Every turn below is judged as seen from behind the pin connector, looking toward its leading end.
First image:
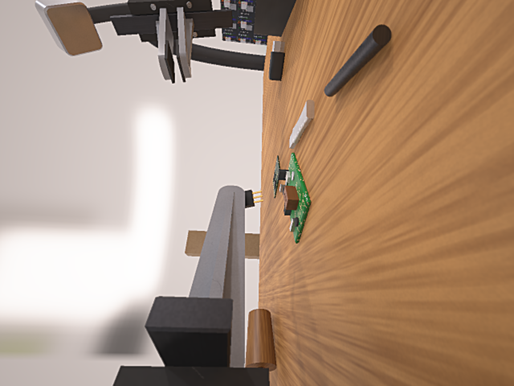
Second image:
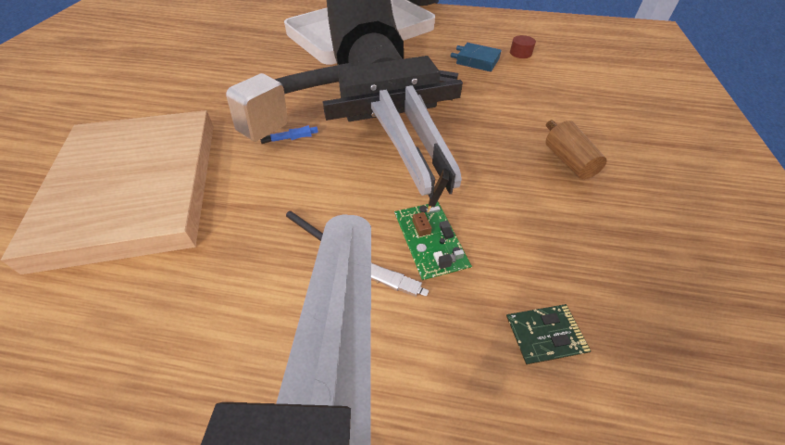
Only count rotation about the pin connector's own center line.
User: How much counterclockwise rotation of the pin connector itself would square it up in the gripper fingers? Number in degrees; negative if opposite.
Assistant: 30
